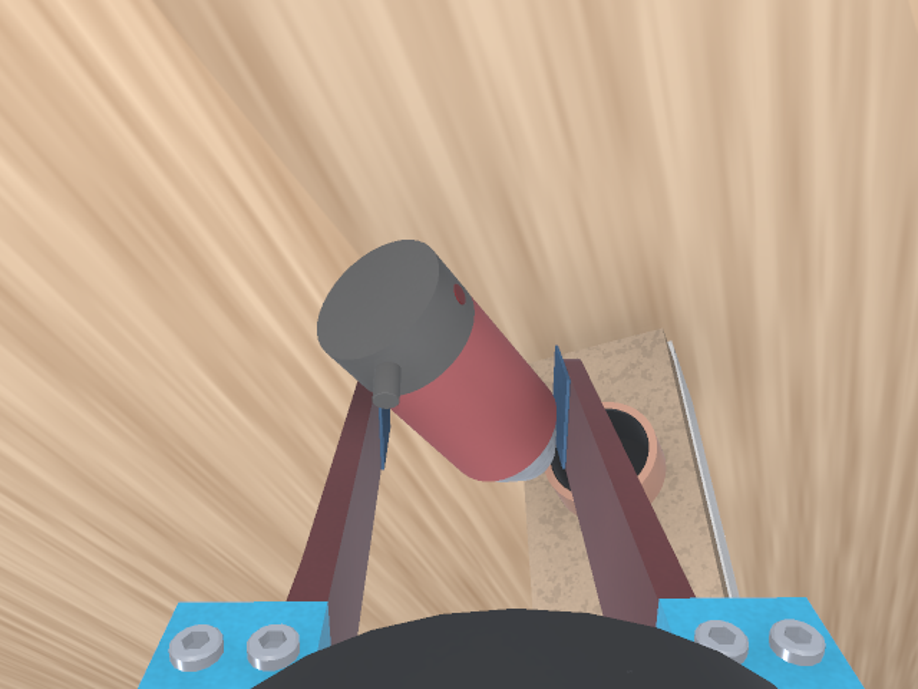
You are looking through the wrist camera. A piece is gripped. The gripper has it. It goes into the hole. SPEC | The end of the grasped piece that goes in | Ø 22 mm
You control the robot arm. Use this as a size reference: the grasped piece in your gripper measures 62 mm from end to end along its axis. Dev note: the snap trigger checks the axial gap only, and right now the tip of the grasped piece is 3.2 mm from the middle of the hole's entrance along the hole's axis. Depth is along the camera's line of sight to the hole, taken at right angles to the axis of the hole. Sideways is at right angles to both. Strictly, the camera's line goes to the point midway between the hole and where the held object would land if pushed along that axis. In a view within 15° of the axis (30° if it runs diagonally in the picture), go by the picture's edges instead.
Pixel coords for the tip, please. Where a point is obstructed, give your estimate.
(528, 454)
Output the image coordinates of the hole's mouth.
(598, 451)
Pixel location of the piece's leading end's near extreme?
(540, 474)
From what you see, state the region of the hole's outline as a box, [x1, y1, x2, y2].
[551, 409, 647, 495]
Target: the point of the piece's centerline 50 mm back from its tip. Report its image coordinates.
(412, 334)
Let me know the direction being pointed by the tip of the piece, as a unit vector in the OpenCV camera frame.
[0.51, 0.56, 0.66]
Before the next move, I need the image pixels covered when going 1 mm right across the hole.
4.4
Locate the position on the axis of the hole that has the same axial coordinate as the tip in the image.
(594, 443)
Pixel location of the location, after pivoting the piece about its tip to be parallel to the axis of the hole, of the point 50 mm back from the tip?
(442, 323)
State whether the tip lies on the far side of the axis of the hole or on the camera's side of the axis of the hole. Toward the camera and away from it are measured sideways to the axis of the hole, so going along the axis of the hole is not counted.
Far side
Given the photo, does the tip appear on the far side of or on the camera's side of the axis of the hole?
Far side
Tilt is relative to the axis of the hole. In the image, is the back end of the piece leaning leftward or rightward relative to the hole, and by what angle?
Leftward, 7°
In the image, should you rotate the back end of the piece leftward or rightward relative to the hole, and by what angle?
Rightward, 7°
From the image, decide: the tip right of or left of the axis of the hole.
Left
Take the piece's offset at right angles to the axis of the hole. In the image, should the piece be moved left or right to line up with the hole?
Right
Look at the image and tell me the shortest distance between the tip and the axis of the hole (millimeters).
16 mm
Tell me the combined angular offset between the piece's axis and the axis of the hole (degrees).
8 deg
